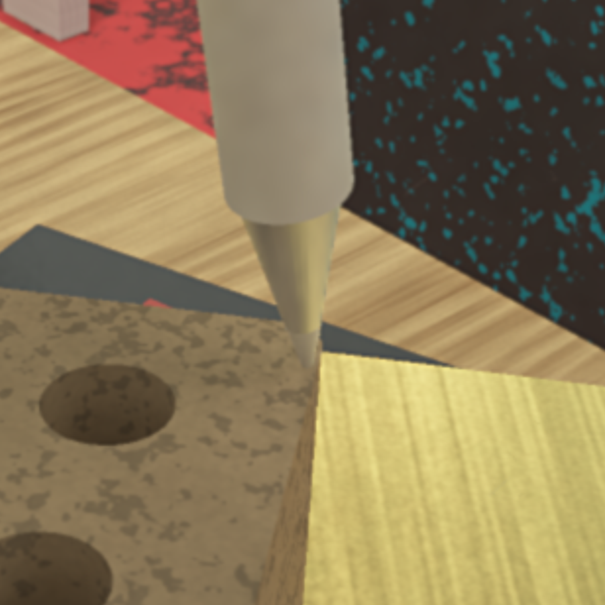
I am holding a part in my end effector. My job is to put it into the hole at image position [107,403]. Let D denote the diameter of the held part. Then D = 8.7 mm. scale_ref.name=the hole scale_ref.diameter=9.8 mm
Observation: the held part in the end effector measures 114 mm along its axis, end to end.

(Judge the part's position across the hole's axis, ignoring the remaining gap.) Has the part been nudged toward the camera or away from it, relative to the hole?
Away from it
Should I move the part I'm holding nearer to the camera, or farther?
I should move it nearer.
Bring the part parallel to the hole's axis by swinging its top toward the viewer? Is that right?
no
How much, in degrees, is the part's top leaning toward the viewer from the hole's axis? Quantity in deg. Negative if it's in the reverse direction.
5
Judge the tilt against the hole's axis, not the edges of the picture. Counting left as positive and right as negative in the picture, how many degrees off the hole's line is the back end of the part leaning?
8°
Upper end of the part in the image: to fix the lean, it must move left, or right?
right
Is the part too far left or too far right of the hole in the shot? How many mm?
Right, 14.3 mm
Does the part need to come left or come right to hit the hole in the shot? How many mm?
Left, 14.3 mm
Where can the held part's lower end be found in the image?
[307, 364]
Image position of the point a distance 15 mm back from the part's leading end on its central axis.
[288, 194]
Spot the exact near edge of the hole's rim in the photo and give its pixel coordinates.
[103, 445]
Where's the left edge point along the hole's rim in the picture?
[39, 402]
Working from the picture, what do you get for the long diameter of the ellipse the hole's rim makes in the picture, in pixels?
136
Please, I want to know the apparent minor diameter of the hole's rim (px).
81
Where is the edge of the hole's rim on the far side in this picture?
[111, 364]
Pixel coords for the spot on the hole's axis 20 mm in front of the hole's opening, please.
[103, 155]
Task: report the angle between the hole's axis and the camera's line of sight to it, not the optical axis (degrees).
53
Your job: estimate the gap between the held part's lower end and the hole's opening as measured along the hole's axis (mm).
0.2
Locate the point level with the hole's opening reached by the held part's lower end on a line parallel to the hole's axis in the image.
[307, 366]
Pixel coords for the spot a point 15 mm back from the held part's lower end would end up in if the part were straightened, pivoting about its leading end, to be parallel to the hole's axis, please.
[319, 183]
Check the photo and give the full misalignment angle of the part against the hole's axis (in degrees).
9
